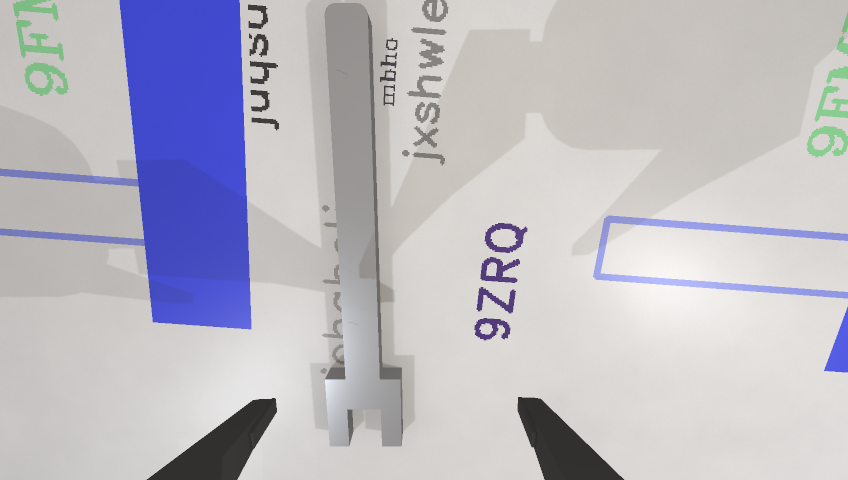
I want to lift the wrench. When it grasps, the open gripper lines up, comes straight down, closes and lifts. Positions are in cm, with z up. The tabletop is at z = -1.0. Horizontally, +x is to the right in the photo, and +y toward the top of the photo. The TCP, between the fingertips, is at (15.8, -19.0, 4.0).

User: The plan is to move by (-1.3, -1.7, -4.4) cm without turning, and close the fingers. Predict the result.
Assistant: It's held firmly, and lifts cleanly.

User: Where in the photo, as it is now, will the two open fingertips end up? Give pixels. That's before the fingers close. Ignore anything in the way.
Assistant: (294, 369) and (461, 368)
